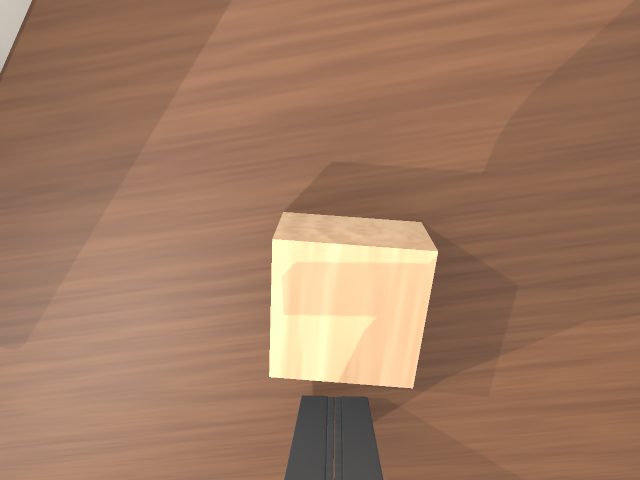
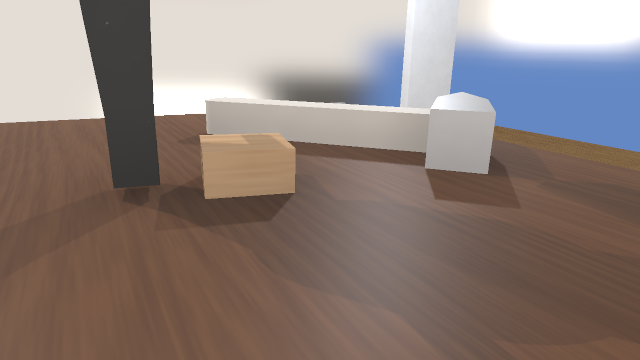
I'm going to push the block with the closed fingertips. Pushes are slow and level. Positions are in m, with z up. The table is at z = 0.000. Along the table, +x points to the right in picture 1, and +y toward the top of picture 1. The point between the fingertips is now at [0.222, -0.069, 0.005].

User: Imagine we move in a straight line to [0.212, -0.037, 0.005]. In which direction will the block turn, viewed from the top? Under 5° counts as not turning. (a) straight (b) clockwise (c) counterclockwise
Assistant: b
